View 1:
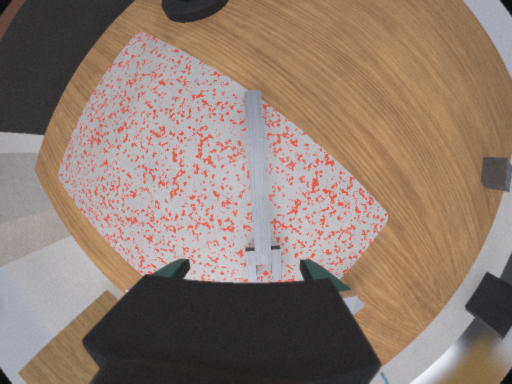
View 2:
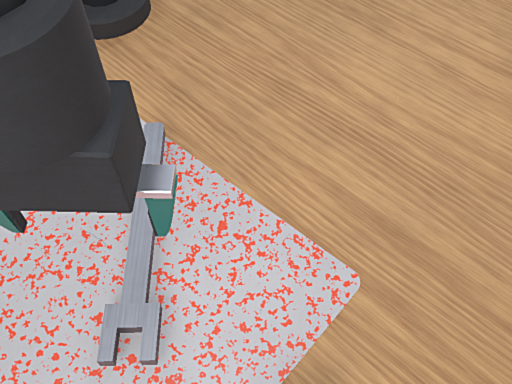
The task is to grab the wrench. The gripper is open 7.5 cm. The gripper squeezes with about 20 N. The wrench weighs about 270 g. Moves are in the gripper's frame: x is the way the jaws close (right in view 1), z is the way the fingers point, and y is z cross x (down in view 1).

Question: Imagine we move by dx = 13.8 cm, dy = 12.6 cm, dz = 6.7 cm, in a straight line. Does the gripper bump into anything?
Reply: Yes.

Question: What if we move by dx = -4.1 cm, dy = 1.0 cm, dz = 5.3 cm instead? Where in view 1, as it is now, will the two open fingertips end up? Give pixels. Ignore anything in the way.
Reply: (170, 245) and (243, 248)

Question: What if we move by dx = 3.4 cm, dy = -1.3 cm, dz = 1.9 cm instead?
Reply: (240, 238) and (337, 234)

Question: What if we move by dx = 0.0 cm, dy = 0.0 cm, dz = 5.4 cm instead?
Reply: (207, 237) and (287, 237)

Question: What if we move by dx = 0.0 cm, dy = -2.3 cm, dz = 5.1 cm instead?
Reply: (205, 214) and (289, 214)
